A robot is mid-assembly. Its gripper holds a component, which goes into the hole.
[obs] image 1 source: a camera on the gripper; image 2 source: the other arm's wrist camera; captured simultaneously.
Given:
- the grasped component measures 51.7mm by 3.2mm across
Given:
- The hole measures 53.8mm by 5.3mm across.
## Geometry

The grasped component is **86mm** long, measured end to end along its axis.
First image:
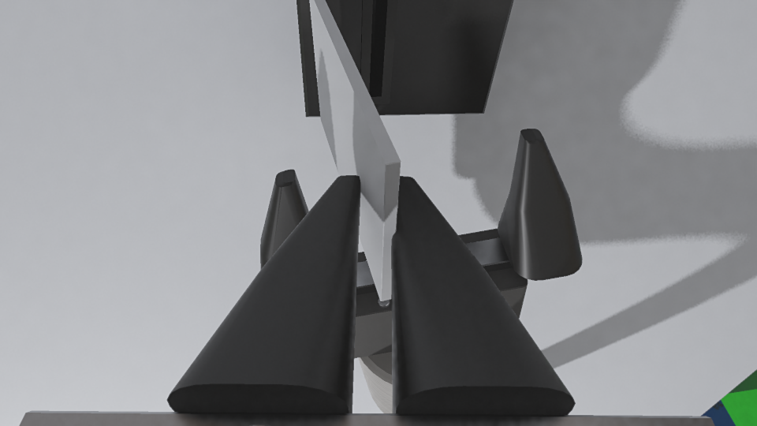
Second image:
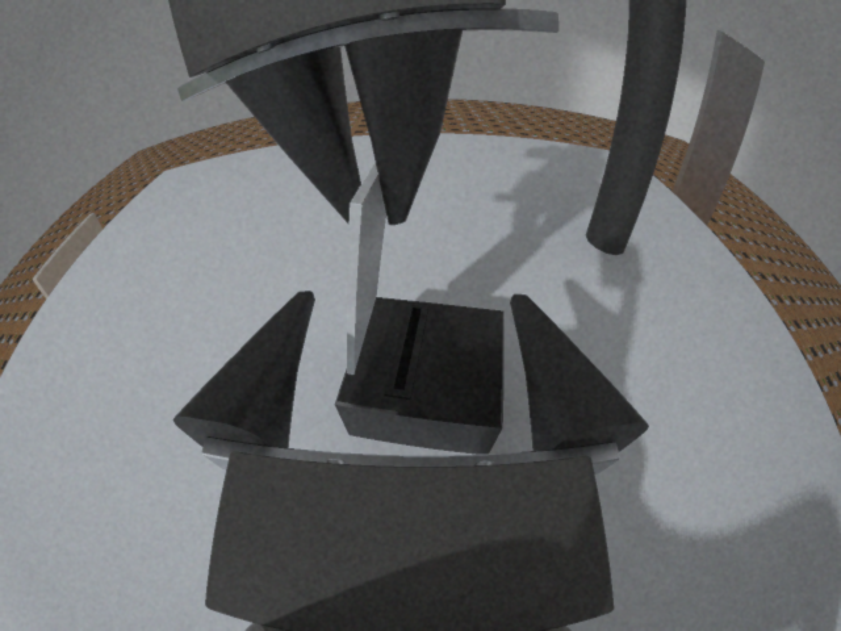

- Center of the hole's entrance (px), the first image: [378, 35]
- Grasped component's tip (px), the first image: [319, 60]
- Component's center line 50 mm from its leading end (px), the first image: [352, 148]
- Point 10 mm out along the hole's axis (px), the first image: [381, 48]
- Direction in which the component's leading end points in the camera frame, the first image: [-0.28, -0.72, 0.64]
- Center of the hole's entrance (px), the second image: [408, 345]
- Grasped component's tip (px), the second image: [362, 330]
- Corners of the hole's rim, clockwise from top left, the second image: [412, 307], [421, 308], [404, 390], [393, 388]
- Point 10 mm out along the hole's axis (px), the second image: [408, 332]
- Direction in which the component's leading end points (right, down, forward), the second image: [-0.16, 0.64, 0.75]
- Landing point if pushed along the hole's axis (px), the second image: [365, 344]
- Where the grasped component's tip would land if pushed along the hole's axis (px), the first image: [318, 44]
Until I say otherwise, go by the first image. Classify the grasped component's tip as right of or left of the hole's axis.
Left
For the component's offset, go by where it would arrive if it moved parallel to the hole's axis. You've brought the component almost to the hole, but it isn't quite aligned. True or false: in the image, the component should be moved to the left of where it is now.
False
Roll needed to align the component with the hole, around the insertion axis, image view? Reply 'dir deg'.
cw 2.0
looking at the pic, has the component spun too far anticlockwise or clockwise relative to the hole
anticlockwise
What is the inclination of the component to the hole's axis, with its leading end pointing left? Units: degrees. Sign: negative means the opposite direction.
+9.9
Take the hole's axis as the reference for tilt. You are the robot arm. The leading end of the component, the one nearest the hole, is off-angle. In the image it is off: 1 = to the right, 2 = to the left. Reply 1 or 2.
2
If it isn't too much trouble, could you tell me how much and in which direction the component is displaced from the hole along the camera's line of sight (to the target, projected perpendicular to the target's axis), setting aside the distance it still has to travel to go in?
1 mm away from the camera
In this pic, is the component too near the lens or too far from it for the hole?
Too far
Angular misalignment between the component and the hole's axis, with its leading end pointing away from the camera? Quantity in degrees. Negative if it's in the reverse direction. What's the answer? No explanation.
-0.9
